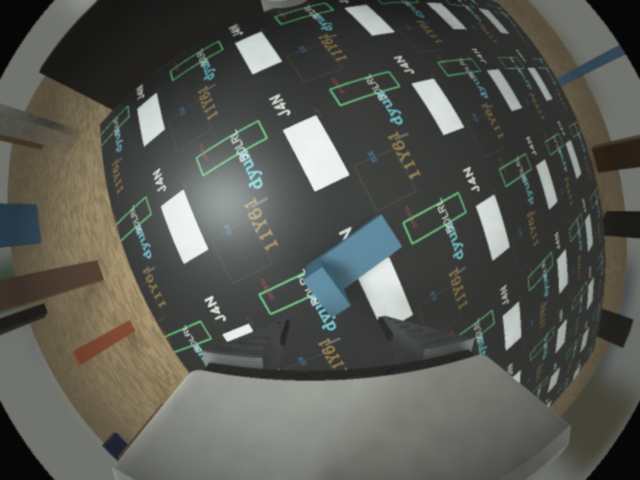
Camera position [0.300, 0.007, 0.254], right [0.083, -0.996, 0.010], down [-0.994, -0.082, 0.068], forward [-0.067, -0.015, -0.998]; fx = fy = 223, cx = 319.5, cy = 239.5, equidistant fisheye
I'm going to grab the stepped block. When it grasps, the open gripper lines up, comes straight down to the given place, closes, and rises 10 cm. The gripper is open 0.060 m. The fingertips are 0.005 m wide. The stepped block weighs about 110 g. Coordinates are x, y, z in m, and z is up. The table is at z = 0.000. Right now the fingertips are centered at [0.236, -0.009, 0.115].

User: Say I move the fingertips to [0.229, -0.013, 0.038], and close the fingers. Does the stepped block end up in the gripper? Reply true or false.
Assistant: true
